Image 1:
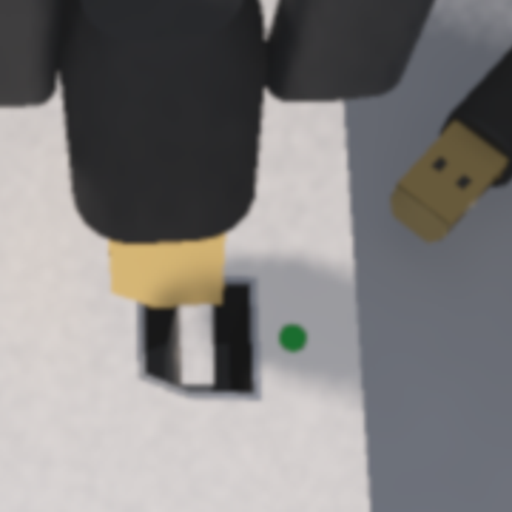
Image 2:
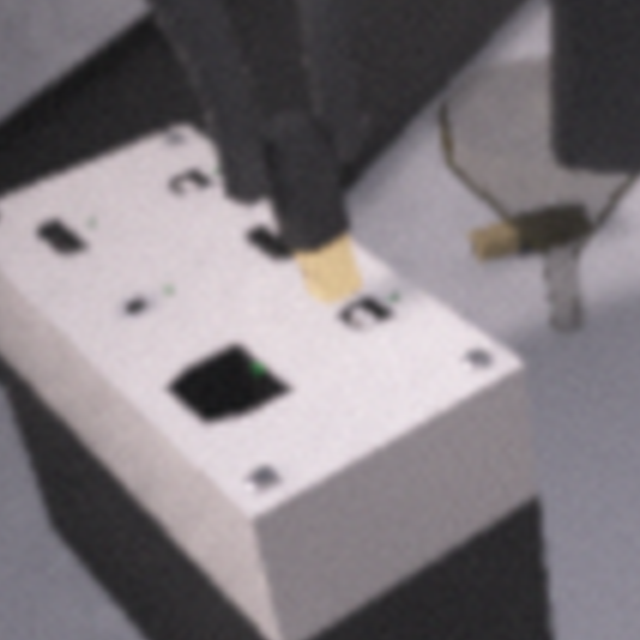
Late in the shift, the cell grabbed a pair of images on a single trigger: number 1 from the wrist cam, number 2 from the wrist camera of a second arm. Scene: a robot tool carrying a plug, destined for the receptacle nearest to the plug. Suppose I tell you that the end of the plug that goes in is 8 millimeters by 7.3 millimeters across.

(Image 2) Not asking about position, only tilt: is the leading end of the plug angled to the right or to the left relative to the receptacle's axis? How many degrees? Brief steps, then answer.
Leading end at [334, 289]
30 mm back along its center line: [288, 145]
If it were straight, that would be at [307, 140]
The difference has a component of 18.8 px to the left
At about 6.24 px/mm, that's 18.8 / 6.24 = 3.0 mm
Its upper end leans asin(3.0 / 30) = 6° that way, so its leading end points to the right
So: right, 6°

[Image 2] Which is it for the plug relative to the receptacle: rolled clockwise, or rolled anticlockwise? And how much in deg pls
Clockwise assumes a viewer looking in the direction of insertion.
anticlockwise, 3°

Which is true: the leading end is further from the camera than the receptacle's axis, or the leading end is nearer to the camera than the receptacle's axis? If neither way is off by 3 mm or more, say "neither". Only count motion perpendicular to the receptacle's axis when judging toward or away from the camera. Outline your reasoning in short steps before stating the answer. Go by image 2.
Image 2: leading end at [334, 289], receptacle at [364, 314]
Image 1: leading end at [163, 254], receptacle at [198, 336]
Let g be the gap along the axis, d the offset away from image 2's camera, and s the offset to the right in image 2
s ≈ -4.4 mm
In image 2 it looks 5.0 mm out along the axis: 0.81 g + 0.58 d + 0.01 s = 5.0
In image 1 it looks 4.6 mm out along the axis: 0.38 g + 0.91 d - 0.18 s = 4.6
Solving: g = 4.6 mm, d = 2.3 mm
So: neither
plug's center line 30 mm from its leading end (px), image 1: [160, 12]
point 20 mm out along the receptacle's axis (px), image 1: [235, 214]
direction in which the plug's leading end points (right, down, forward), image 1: [0.08, 0.46, 0.88]
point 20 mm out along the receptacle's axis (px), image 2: [348, 218]
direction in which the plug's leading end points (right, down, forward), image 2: [0.15, 0.79, 0.59]
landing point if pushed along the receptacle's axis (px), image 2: [337, 311]
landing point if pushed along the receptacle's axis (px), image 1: [156, 281]
